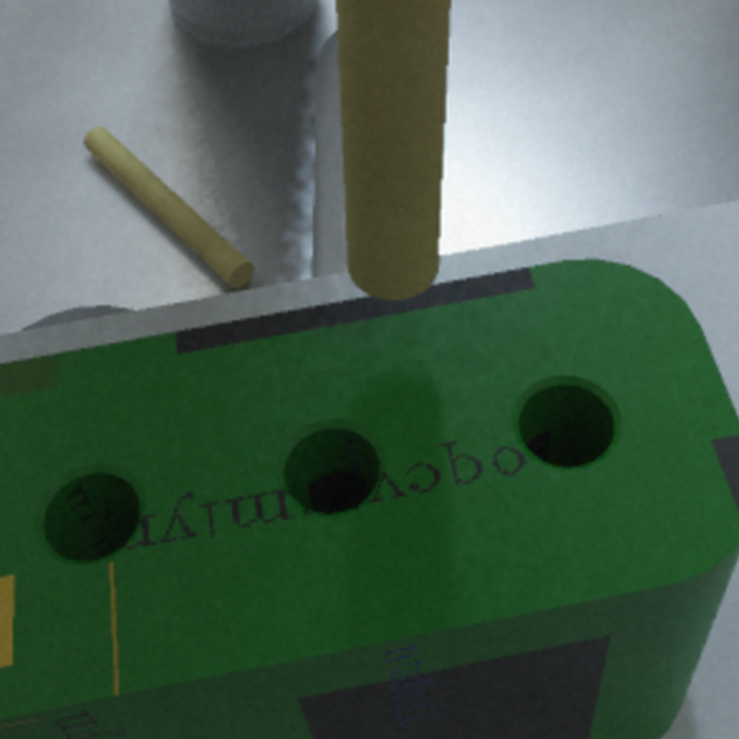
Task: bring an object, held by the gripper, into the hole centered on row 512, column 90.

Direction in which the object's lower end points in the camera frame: [0.00, 0.64, 0.77]

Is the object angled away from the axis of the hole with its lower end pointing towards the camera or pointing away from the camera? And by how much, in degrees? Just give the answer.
1.7° towards
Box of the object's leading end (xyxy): [347, 230, 439, 299]
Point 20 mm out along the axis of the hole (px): (23, 396)

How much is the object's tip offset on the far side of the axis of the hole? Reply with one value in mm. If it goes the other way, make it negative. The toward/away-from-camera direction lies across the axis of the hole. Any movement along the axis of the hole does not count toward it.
+10.4

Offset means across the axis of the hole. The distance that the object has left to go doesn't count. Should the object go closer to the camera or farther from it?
Closer
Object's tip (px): (393, 264)
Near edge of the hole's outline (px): (98, 555)
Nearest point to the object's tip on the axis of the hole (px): (62, 464)

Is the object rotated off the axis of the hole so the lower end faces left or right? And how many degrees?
4.2° left

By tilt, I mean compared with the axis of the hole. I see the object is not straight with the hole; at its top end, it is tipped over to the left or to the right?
It is tipped to the right.
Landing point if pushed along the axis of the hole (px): (399, 320)
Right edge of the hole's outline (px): (137, 498)

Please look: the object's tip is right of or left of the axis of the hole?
Right

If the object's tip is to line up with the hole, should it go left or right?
Left
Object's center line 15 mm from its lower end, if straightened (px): (382, 154)
